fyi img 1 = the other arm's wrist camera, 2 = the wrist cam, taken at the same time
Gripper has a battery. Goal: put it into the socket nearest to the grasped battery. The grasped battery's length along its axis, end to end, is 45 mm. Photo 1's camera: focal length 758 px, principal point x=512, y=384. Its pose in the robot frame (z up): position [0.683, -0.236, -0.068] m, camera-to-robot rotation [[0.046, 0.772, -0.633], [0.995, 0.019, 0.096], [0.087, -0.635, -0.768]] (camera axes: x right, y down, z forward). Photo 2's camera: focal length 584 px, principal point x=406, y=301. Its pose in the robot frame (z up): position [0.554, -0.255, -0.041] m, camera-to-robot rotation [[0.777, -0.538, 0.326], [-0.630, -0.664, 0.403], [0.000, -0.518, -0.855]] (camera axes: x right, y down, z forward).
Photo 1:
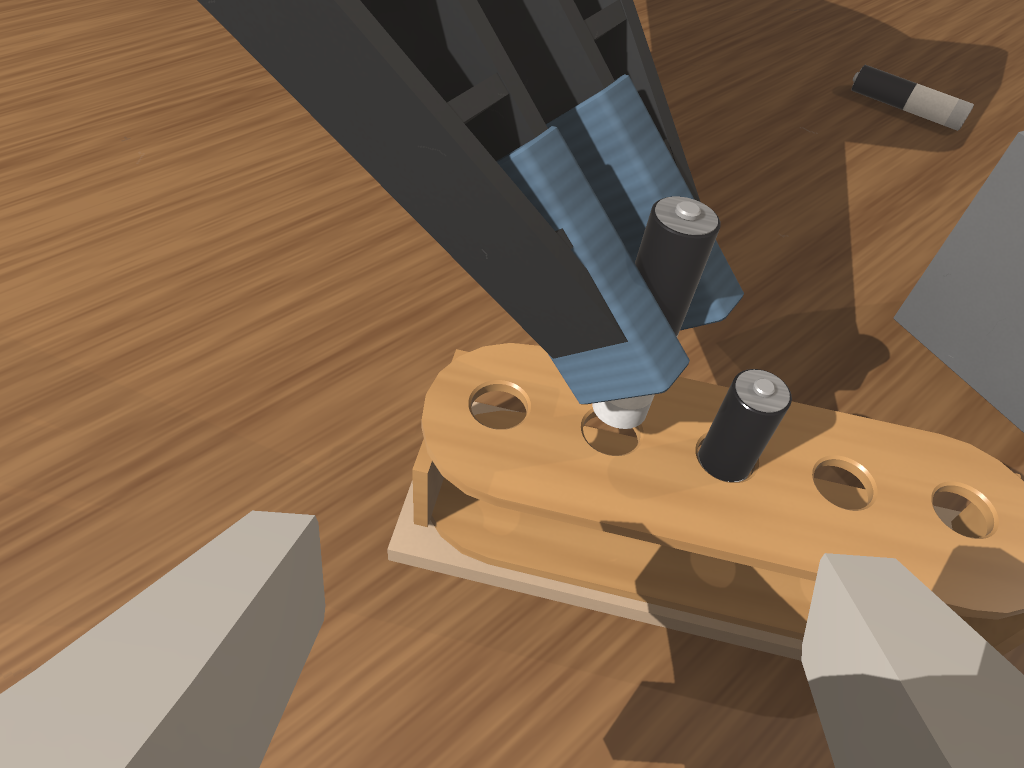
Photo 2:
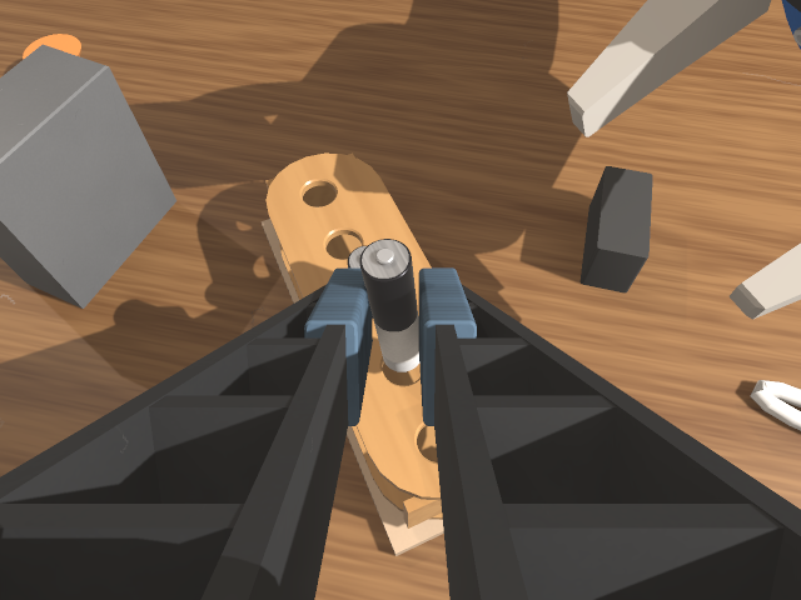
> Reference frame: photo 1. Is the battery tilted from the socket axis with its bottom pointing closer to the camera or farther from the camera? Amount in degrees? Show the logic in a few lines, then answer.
If it were straight, the battery would be seen about 40° from end-on
It's seen about 44° from end-on
Its top leans 44 - 40 = 4° farther from the camera, so its bottom points closer to the camera
Answer: closer, 4°
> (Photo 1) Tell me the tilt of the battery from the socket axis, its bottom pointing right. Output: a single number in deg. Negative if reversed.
-1
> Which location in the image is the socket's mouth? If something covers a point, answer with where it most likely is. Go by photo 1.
x=612, y=429
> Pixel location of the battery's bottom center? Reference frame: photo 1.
x=619, y=408
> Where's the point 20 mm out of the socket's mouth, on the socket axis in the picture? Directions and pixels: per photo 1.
x=633, y=363
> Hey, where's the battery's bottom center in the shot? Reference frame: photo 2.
x=402, y=354
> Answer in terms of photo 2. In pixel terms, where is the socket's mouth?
x=402, y=365
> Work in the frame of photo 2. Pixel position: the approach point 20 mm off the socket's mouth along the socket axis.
x=402, y=330
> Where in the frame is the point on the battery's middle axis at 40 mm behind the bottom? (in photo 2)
x=387, y=269
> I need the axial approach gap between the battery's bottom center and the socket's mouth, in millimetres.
6.8 mm
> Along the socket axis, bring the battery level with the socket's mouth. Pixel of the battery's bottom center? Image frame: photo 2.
x=402, y=365
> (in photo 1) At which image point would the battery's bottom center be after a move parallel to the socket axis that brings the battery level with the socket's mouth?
x=612, y=429
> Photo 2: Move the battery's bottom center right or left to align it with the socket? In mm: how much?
0.0 mm
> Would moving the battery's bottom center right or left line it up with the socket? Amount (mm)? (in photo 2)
0.0 mm
